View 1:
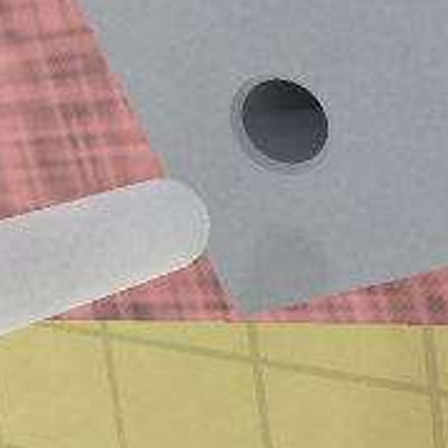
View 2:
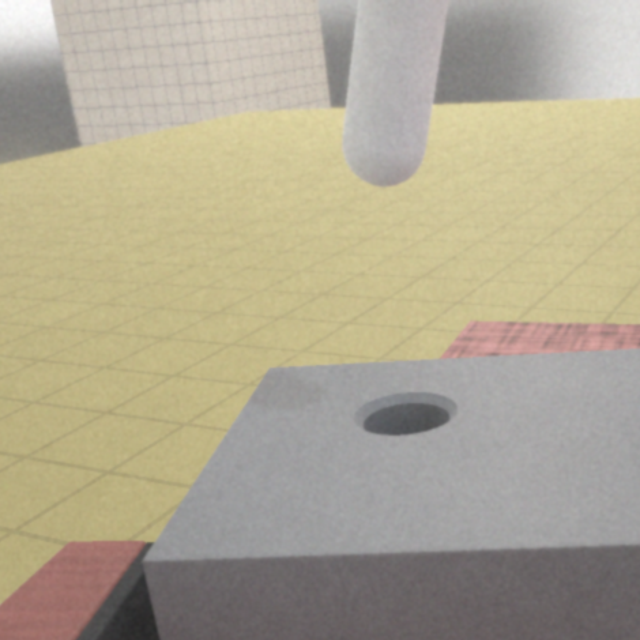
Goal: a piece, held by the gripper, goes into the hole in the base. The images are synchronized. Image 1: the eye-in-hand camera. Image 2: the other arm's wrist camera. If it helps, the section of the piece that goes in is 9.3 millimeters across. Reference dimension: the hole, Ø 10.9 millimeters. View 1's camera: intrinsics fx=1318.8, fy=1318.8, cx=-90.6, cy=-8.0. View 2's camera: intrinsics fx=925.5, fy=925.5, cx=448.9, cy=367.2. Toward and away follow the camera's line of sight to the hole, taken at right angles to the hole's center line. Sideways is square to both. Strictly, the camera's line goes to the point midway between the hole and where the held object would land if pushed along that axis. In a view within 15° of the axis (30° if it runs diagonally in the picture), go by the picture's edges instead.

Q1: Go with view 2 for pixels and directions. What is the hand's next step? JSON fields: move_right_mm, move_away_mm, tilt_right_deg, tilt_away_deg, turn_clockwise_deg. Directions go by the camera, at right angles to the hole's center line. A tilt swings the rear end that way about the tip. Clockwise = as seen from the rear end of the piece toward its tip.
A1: {"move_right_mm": 0.4, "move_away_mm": 1.5, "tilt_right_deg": -14, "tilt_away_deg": 3, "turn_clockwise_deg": 0}
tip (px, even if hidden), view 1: [186, 217]
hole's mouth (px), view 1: [280, 124]
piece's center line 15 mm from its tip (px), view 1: [103, 243]
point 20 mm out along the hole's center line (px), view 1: [210, 187]
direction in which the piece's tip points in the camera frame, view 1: [0.68, -0.04, 0.73]
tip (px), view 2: [378, 184]
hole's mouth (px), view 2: [405, 412]
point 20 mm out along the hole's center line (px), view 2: [389, 256]
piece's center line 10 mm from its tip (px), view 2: [391, 93]
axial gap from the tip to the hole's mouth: 28.7 mm
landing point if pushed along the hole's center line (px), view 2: [403, 417]
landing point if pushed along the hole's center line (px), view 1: [291, 122]
